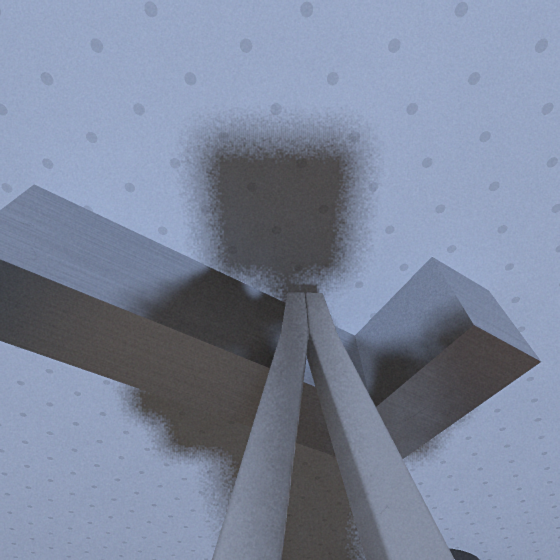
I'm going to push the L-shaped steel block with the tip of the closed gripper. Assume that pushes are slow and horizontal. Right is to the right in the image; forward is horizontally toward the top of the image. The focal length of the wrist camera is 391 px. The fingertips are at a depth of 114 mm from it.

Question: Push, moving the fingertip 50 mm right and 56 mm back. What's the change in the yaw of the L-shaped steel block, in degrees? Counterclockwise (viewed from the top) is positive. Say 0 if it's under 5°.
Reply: -23

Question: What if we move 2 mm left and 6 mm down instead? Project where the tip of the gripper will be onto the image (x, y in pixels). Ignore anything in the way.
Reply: (297, 295)

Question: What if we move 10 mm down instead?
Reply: (302, 287)
